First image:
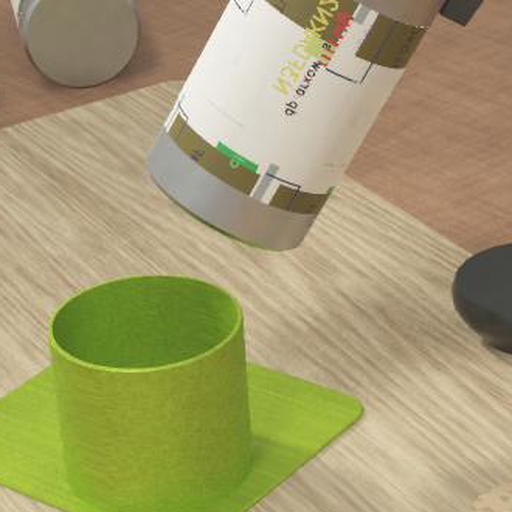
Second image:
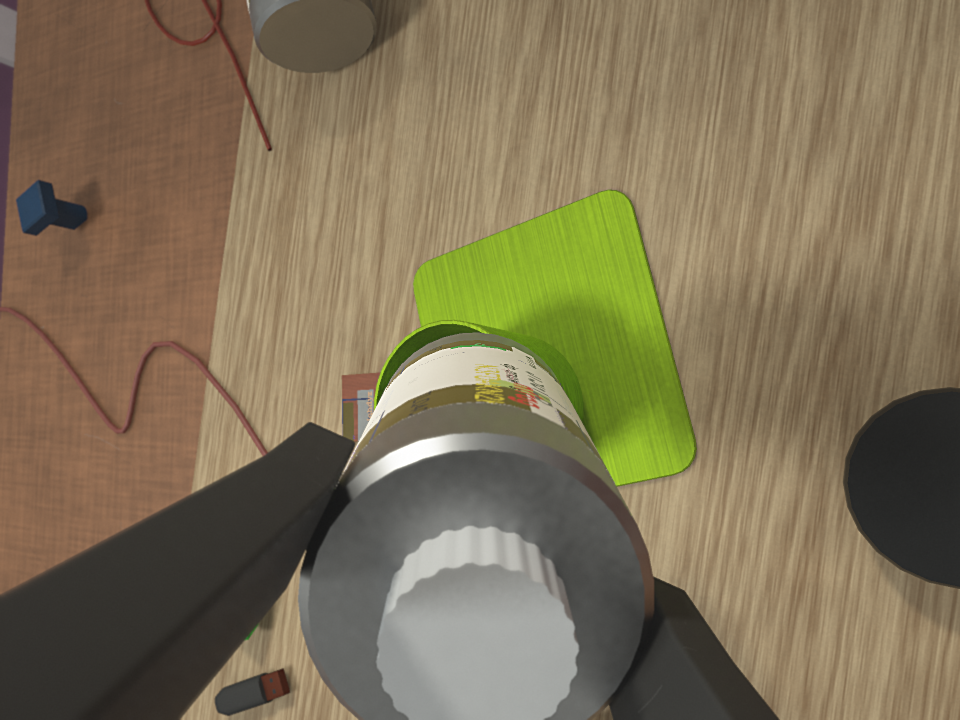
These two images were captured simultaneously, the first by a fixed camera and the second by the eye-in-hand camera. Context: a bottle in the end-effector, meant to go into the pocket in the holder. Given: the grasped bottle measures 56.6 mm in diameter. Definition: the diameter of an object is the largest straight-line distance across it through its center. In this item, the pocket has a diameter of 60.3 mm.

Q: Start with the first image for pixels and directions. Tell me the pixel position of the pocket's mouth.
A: (144, 320)
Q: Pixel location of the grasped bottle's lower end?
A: (221, 204)
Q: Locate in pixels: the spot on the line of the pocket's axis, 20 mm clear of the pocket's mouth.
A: (139, 265)
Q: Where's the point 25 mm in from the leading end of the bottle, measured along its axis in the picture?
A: (259, 137)
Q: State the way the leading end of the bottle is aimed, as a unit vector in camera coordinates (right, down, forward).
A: [-0.46, 0.79, 0.40]
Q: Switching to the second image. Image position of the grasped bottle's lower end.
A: (474, 426)
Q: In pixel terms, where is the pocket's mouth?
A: (445, 407)
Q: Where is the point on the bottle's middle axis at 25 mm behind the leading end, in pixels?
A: (474, 452)
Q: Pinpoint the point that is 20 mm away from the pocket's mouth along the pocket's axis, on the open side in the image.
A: (413, 407)
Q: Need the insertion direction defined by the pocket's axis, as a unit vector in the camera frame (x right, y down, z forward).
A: [0.47, 0.06, 0.88]
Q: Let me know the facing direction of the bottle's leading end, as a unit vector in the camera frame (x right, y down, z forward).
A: [-0.01, -0.19, 0.98]
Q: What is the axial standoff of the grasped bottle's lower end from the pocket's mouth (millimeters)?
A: 32.7
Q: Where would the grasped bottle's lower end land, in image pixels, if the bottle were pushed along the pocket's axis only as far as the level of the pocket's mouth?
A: (521, 424)
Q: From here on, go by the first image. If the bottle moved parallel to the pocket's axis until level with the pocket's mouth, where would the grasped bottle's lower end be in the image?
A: (228, 294)
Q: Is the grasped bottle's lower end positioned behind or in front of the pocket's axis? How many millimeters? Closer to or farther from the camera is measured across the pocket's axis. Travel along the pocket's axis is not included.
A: 12.8 mm behind
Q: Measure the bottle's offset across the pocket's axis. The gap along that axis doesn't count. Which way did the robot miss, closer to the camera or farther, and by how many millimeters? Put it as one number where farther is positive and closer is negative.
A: +12.8 mm
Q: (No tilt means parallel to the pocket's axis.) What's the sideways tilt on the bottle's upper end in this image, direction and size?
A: Right, 32°
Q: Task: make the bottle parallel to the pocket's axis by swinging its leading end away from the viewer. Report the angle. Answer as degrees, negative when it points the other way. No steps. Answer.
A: 4
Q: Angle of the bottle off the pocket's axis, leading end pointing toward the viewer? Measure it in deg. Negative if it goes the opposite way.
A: 4
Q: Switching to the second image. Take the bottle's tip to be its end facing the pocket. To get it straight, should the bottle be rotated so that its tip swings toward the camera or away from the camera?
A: Toward the camera
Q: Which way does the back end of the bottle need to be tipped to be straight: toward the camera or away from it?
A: The back end needs to be tipped away from the camera.
